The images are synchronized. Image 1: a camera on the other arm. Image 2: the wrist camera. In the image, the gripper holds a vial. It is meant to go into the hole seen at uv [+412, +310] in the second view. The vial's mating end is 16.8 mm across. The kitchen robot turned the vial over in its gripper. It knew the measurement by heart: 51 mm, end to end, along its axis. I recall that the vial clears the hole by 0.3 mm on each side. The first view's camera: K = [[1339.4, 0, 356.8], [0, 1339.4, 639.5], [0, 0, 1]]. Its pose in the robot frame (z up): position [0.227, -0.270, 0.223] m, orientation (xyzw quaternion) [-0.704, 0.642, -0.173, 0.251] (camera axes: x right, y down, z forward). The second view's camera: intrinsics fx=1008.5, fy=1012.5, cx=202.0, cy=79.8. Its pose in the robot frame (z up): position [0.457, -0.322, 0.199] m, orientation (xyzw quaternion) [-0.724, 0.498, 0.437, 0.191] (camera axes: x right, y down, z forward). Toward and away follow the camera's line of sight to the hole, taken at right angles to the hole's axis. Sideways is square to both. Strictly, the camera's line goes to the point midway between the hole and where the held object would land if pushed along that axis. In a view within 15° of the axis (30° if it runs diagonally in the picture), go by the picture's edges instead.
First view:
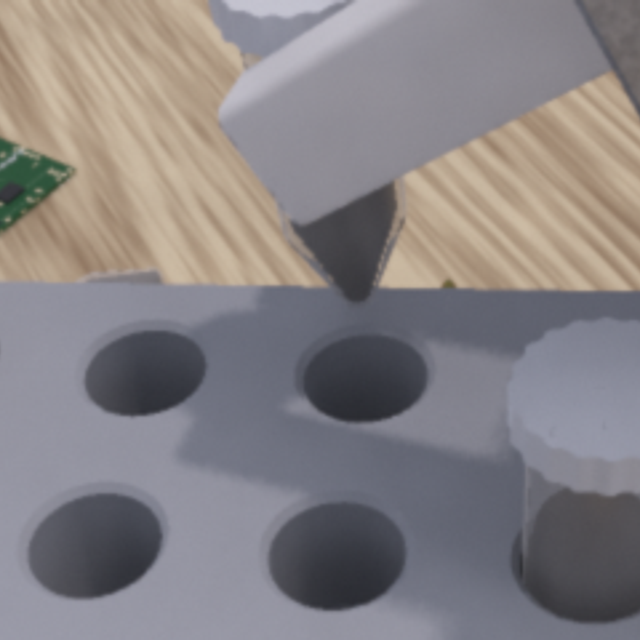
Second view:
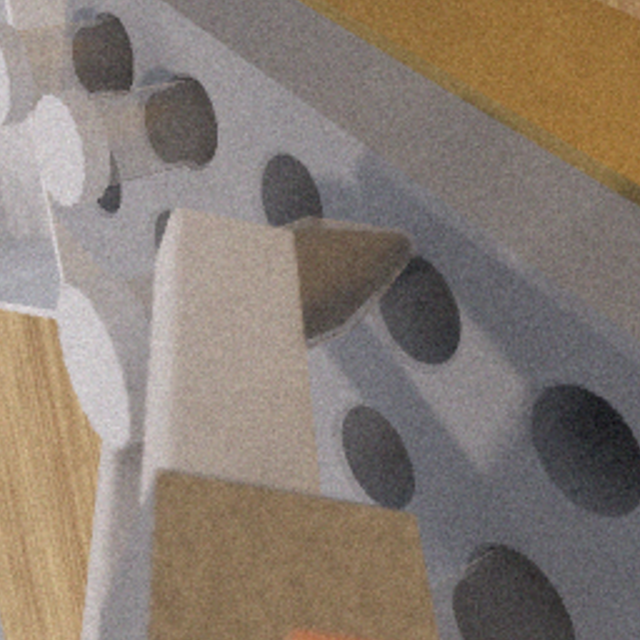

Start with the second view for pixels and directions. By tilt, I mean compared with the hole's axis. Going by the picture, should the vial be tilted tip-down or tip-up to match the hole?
tip-down
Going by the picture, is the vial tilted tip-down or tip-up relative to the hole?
tip-up
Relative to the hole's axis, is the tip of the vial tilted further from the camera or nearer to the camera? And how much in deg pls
Nearer, 5.6°
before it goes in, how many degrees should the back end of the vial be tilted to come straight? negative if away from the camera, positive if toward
+5.6°
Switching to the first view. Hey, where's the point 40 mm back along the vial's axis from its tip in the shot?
(313, 48)
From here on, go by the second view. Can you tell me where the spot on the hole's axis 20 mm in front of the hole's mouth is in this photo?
(312, 350)
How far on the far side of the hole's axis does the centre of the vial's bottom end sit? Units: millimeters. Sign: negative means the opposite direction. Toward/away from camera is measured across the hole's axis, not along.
-7.8
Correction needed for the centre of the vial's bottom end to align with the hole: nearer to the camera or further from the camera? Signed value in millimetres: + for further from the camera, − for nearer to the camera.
7.8
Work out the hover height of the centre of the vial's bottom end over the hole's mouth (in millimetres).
2.7 mm
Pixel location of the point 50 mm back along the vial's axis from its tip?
(101, 362)
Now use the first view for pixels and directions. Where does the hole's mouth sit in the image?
(364, 371)
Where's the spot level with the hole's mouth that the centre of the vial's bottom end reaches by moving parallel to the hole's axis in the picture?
(360, 312)
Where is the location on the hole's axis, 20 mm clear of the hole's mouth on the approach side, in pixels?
(352, 253)
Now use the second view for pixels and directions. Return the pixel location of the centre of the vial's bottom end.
(407, 243)
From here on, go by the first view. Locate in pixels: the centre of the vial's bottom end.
(358, 297)
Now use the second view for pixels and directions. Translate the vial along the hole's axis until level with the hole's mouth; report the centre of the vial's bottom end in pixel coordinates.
(419, 238)
